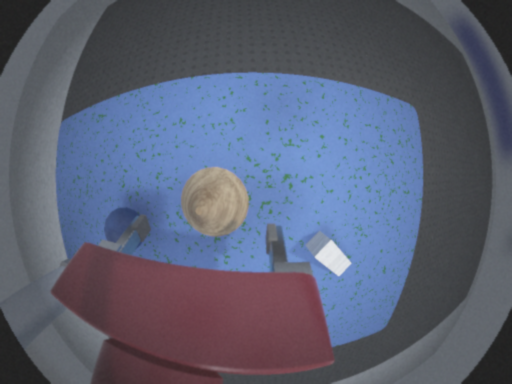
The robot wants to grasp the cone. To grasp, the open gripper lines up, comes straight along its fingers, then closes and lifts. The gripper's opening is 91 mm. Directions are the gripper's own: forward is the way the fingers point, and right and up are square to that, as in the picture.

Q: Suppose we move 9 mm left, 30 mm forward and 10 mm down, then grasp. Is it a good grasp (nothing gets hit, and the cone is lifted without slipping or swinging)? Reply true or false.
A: false
